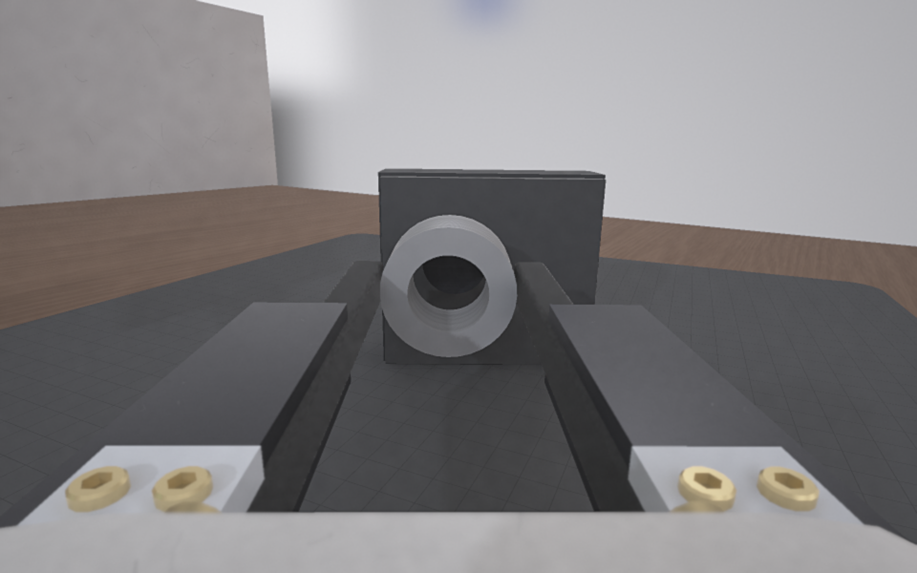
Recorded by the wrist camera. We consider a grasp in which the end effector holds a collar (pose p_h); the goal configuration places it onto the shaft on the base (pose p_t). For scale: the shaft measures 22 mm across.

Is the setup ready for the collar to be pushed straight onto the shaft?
Not yet. Tilt the collar's rear end 2° up in the image, pivoting on its leading end. Move the collar 1.7 mm right and 3.4 mm up in the image. Then guide it straight on.

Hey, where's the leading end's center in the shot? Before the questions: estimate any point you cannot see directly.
x=449, y=275

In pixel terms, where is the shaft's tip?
x=454, y=262

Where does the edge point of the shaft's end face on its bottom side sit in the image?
x=454, y=294

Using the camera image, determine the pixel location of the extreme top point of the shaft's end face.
x=454, y=230

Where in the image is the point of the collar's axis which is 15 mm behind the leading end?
x=448, y=290

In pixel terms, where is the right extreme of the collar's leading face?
x=511, y=275

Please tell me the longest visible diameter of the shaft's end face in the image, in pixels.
65 px

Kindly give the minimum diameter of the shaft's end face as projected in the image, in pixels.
63 px

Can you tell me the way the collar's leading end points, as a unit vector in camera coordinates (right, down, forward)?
[0.01, -0.32, 0.95]

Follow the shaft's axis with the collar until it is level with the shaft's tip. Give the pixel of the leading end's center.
x=449, y=272

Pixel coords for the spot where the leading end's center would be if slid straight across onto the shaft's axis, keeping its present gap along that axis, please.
x=454, y=265
